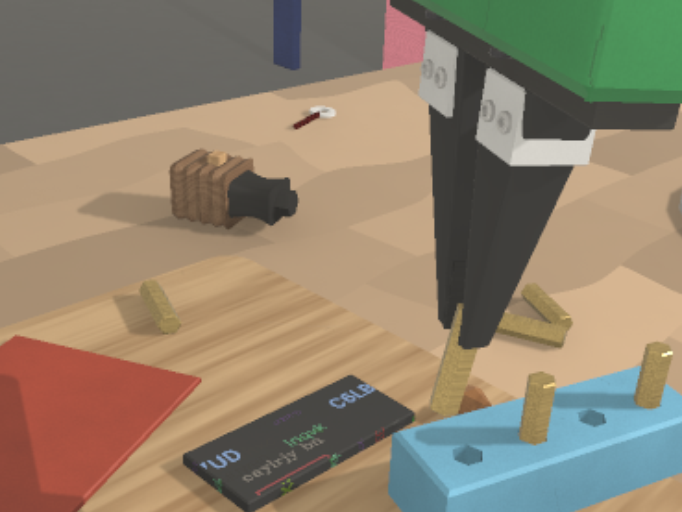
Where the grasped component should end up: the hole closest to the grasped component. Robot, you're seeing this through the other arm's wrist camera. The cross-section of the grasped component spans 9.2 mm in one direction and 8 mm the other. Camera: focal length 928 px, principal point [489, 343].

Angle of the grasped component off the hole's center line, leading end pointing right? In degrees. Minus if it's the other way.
-9
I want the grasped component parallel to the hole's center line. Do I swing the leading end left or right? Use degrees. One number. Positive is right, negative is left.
9
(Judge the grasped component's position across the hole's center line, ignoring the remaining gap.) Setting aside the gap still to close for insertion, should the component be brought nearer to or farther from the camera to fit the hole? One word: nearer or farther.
farther
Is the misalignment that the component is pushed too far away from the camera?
No
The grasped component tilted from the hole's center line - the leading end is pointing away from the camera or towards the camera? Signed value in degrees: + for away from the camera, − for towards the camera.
-6
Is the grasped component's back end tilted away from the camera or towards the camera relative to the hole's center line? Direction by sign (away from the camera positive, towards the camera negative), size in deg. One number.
6
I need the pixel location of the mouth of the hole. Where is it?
[467, 455]
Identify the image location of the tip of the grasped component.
[443, 408]
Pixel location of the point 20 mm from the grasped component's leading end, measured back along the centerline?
[461, 347]
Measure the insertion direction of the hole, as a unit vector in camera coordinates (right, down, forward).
[-0.12, 0.86, 0.50]
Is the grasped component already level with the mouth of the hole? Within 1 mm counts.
No
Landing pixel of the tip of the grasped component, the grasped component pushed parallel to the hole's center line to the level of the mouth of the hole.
[437, 457]
